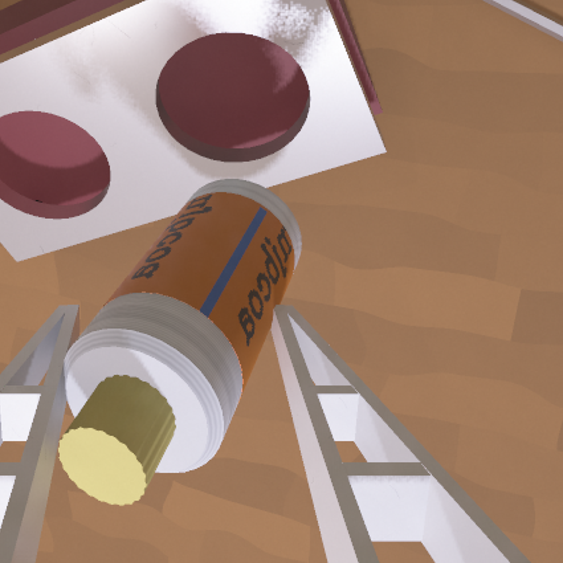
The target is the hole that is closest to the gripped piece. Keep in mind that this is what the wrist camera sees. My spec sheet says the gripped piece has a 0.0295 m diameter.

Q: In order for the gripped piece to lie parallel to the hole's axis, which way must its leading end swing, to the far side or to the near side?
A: near side

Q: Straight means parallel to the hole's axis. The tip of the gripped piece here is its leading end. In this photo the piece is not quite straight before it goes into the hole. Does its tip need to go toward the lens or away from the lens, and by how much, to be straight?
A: Toward the lens, 13°
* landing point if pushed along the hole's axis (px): (245, 163)

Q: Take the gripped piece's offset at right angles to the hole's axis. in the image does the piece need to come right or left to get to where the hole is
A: left
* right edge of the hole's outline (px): (309, 106)
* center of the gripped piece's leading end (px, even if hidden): (242, 231)
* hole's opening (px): (231, 101)

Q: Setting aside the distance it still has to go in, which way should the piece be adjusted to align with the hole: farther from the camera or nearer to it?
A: Nearer

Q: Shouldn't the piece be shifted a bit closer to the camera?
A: Yes
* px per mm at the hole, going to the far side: 3.3

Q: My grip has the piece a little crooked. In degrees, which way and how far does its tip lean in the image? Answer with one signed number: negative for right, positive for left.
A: -15°

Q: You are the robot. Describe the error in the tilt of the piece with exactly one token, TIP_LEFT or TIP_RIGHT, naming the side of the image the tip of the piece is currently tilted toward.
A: TIP_RIGHT
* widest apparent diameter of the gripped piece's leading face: 107 px
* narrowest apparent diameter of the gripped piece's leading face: 88 px
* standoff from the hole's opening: 26 mm
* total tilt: 20°
